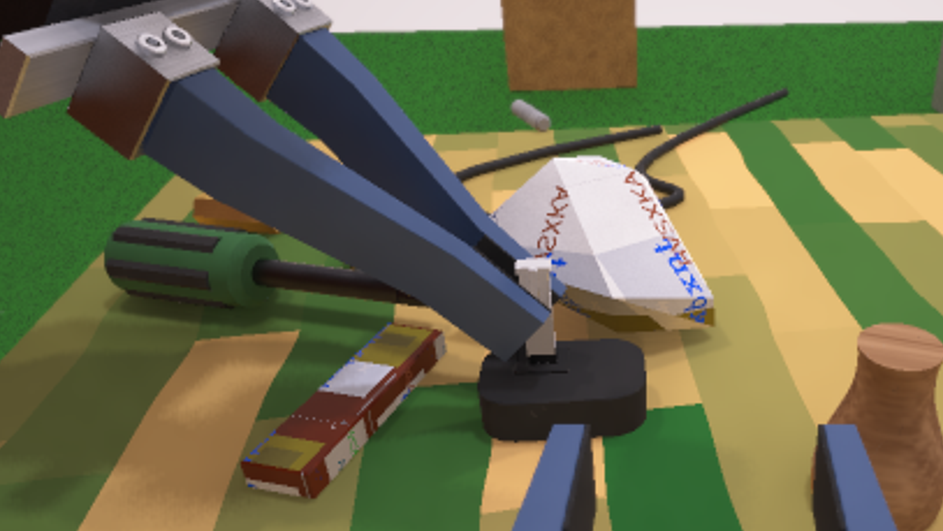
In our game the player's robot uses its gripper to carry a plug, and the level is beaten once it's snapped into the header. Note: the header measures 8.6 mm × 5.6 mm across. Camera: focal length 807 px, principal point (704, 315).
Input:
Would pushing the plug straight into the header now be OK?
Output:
Yes. It's lined up and straight, so push it straight in.
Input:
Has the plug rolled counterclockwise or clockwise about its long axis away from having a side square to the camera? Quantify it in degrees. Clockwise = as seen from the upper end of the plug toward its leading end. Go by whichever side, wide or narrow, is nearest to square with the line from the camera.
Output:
Hard to tell from this view: probably between 19° clockwise and 17° counterclockwise. I'd look again from closer, or from another side.
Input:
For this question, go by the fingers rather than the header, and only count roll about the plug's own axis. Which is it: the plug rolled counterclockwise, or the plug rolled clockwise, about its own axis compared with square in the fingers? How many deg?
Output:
Can't tell exactly from this view: probably between 10° counterclockwise and 47° counterclockwise. I'd look again from closer, or from another side.
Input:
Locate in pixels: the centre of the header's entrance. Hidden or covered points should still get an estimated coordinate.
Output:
(542, 359)
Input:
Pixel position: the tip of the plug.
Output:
(541, 350)
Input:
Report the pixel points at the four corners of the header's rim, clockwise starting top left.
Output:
(528, 354), (557, 353), (556, 363), (527, 365)
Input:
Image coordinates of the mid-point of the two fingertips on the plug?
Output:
(536, 324)
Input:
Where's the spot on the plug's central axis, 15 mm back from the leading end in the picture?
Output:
(537, 307)
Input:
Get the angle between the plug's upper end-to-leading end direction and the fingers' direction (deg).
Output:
49
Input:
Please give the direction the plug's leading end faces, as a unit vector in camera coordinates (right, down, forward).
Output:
[-0.02, 0.86, 0.52]
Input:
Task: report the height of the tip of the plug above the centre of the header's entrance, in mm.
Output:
2.9
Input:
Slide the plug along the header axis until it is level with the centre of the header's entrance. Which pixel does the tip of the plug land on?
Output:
(542, 359)
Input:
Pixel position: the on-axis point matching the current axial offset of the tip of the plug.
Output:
(541, 350)
